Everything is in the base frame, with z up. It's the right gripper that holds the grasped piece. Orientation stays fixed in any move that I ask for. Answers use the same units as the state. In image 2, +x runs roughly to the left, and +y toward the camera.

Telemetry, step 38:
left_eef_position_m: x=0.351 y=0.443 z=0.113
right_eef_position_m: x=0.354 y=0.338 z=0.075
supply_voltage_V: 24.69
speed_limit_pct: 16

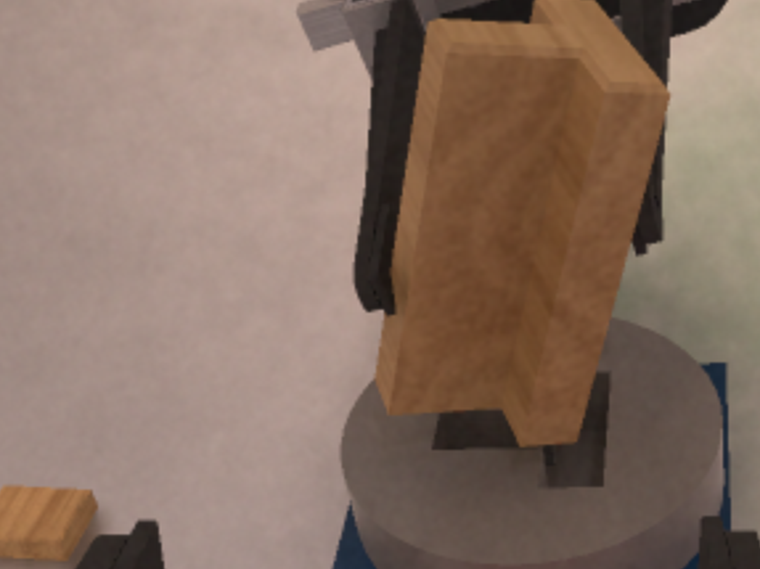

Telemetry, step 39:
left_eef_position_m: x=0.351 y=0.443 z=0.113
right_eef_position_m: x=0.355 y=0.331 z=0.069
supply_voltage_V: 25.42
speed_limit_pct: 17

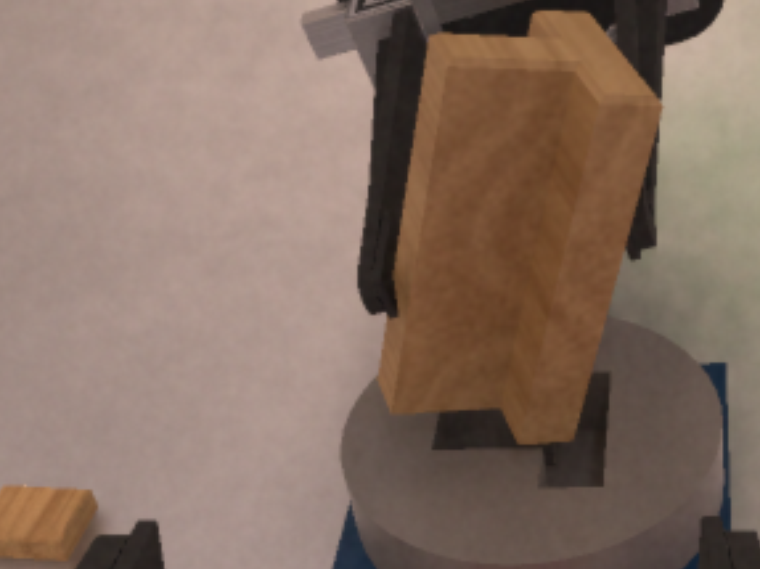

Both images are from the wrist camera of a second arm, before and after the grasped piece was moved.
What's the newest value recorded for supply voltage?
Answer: 25.42 V
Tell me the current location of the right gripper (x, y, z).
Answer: x=0.355 y=0.331 z=0.069
